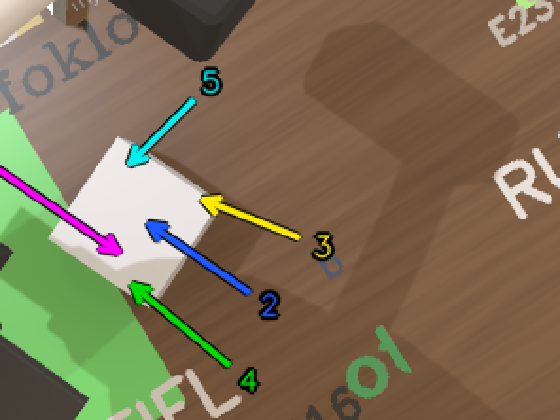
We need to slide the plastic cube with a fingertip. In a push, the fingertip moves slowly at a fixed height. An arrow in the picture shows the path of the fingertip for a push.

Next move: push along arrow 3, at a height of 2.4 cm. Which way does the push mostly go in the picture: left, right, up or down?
left

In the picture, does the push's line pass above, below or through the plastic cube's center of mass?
Above it

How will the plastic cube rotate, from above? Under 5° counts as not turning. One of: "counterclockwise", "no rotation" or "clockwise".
counterclockwise
